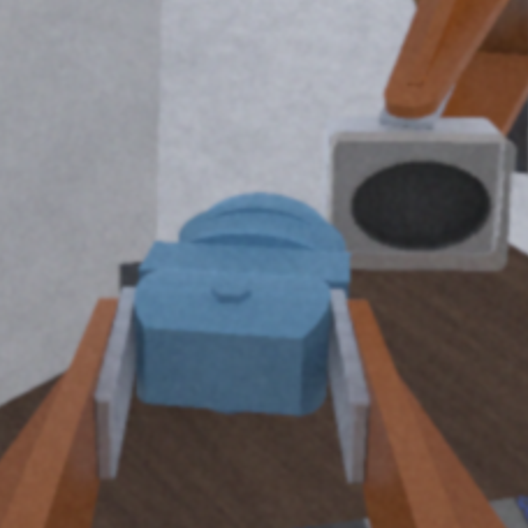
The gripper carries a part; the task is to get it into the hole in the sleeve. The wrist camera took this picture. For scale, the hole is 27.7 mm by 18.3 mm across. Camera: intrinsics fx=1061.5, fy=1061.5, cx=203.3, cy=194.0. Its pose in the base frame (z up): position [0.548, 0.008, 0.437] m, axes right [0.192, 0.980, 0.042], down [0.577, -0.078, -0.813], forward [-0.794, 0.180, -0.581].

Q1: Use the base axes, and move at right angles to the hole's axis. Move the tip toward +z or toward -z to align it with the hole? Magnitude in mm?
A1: +z, 3.3 mm
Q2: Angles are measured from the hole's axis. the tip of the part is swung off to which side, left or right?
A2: right
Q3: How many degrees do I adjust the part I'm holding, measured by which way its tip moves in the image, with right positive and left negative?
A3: -8°
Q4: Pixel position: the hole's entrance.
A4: (420, 206)
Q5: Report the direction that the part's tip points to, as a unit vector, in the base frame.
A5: [-0.89, 0.35, -0.28]
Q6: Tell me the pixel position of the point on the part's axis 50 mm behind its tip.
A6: (230, 343)
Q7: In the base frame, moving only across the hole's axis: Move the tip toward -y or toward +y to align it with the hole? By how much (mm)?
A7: +y, 31.9 mm
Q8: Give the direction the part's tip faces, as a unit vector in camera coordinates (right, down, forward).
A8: [0.16, -0.32, 0.94]
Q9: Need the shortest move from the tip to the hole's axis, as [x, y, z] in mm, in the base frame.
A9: [6.6, 31.9, 3.3]
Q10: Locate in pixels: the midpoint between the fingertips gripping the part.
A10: (232, 321)
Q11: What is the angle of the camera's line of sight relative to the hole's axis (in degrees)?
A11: 20 degrees
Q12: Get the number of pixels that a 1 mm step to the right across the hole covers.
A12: 4.9
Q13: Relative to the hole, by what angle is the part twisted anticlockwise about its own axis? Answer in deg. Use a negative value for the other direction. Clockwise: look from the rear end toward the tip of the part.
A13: 0
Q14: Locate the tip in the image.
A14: (264, 230)
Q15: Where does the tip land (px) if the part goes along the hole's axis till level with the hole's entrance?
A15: (263, 213)
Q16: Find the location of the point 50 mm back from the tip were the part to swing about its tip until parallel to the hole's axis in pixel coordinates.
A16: (273, 333)
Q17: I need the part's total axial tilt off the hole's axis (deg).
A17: 8 degrees
